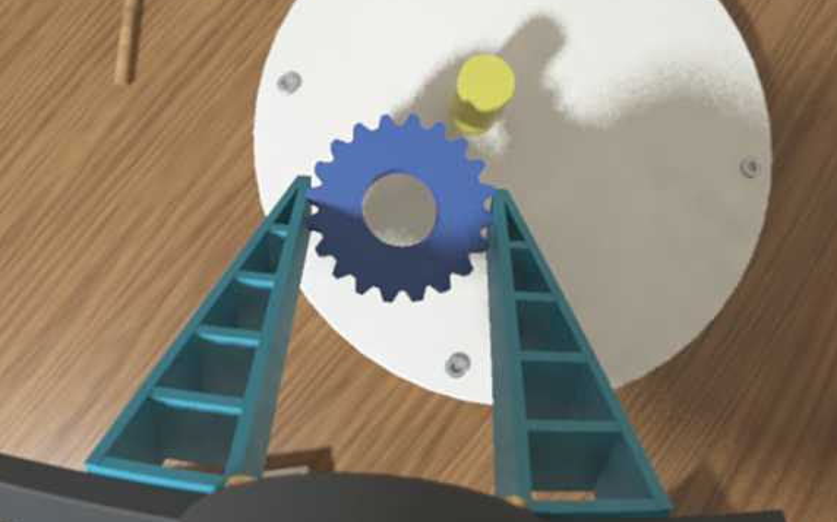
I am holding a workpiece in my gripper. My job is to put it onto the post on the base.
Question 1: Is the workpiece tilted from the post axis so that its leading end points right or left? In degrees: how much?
Left, 4°
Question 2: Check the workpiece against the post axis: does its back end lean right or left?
Right
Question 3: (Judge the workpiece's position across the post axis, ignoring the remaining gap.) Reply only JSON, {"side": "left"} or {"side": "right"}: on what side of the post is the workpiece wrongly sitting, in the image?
{"side": "left"}
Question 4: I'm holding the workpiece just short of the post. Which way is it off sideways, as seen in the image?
Left.
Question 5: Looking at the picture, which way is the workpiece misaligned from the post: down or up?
Down
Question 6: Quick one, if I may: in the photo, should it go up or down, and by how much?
Up, 31.0 mm
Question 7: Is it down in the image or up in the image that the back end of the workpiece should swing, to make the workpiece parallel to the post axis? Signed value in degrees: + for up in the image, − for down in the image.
1
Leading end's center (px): (398, 211)
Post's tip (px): (486, 81)
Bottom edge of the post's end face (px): (488, 108)
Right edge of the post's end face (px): (514, 81)
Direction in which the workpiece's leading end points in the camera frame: [-0.05, 0.26, 0.97]
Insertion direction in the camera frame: [0.02, 0.26, 0.96]
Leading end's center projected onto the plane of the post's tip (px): (398, 212)
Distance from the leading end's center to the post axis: 37.6 mm
